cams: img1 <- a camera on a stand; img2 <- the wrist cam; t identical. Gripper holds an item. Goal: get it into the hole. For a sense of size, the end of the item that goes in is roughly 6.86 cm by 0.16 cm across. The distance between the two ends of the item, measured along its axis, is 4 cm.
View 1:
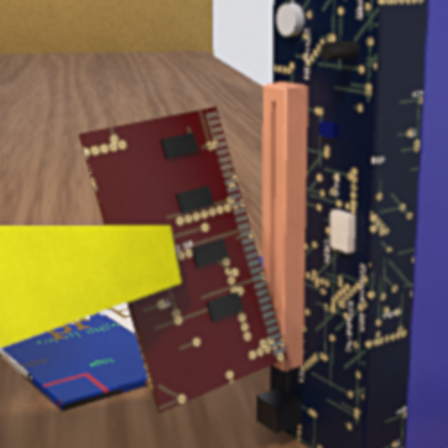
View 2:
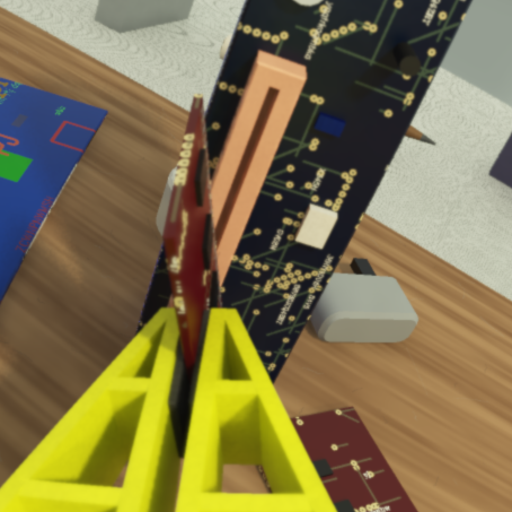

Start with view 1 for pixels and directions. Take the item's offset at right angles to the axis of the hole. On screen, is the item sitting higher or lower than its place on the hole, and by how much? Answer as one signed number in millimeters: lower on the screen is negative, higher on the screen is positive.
+1 mm

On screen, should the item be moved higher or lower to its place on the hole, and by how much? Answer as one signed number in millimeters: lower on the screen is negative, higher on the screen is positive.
-1 mm
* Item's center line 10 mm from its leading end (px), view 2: (208, 273)
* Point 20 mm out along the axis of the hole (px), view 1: (209, 244)
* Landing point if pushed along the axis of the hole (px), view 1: (269, 229)
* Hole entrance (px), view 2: (220, 227)
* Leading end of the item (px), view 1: (250, 232)

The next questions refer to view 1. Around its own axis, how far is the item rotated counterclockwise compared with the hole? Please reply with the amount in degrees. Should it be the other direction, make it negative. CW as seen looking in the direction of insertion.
+20.8
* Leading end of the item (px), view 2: (212, 241)
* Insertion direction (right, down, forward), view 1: [0.81, -0.15, 0.56]
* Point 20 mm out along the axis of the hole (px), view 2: (210, 286)
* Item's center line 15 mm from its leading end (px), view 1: (204, 247)

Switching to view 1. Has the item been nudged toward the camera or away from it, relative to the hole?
Away from it

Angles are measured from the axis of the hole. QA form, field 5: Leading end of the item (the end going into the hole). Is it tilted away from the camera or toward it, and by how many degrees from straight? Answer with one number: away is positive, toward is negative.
1.8°

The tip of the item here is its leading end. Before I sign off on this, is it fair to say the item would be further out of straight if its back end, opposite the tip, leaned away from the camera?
No
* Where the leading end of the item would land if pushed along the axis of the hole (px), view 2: (215, 224)
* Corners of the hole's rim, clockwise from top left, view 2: (268, 89), (278, 93), (185, 334), (177, 331)

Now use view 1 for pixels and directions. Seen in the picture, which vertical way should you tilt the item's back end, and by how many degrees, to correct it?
Up, 4.7°
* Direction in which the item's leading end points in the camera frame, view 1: [0.77, -0.23, 0.59]
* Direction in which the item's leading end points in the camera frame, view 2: [-0.02, -0.62, 0.79]
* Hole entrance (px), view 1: (272, 231)

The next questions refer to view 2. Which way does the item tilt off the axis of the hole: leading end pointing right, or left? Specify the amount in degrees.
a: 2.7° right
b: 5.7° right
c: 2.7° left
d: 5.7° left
c

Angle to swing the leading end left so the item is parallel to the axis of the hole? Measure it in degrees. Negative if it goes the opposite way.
-2.7
